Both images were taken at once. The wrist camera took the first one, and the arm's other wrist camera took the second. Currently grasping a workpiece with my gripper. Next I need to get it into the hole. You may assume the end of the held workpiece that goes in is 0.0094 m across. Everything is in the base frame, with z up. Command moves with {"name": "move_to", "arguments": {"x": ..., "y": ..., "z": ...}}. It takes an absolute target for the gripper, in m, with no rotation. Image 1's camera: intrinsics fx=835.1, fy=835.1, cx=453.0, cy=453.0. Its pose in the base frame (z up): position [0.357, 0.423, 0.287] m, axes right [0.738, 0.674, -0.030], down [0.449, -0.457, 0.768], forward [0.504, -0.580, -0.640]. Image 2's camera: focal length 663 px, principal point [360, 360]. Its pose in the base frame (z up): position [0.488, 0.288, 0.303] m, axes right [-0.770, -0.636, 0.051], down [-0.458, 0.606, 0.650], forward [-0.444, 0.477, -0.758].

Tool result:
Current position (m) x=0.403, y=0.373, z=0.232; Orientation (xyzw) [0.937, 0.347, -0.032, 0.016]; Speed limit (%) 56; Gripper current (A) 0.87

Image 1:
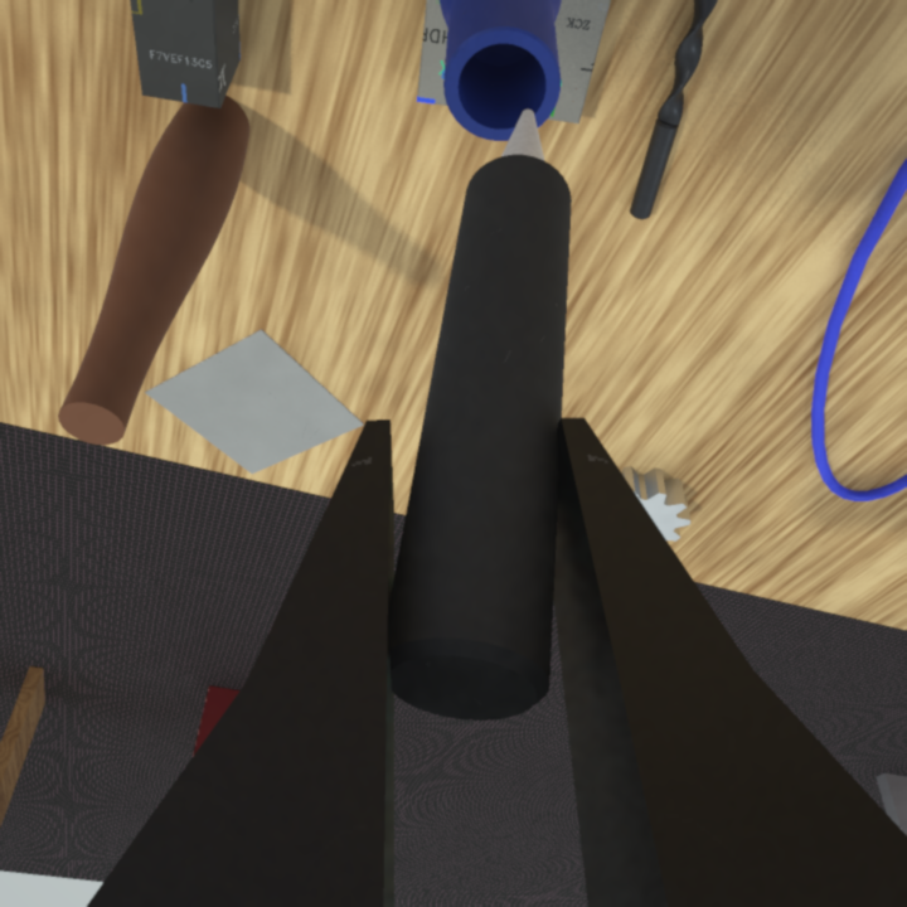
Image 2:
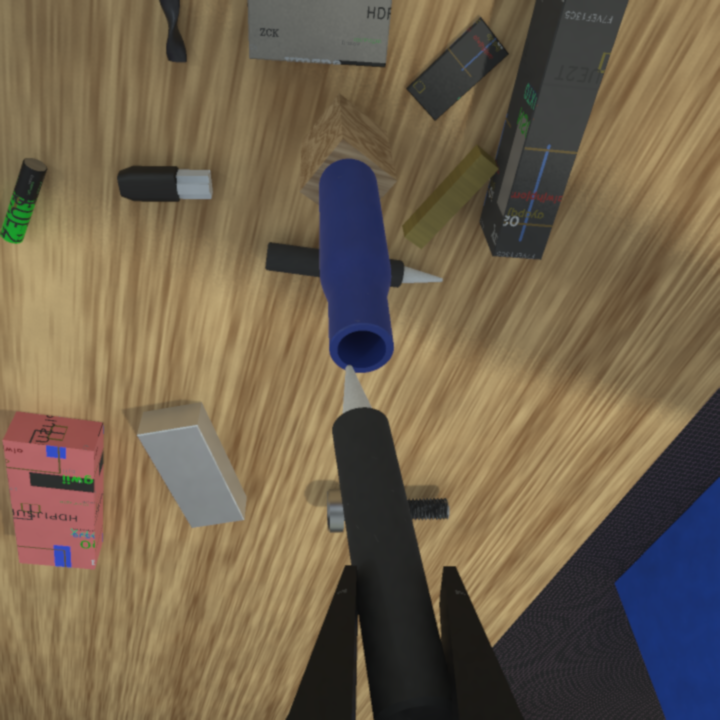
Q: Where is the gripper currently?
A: x=0.403, y=0.373, z=0.232

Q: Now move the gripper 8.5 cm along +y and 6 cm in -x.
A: {"name": "move_to", "arguments": {"x": 0.343, "y": 0.458, "z": 0.232}}

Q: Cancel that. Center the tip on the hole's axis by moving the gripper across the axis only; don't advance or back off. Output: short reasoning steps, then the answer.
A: Now at x=0.403, y=0.373, z=0.232
Move by x=-0.003, y=-0.002, z=0.000
x: 0.403 - 0.003 = 0.400
y: 0.373 - 0.002 = 0.371
z: 0.232 + 0.000 = 0.232
Answer: {"name": "move_to", "arguments": {"x": 0.400, "y": 0.371, "z": 0.232}}
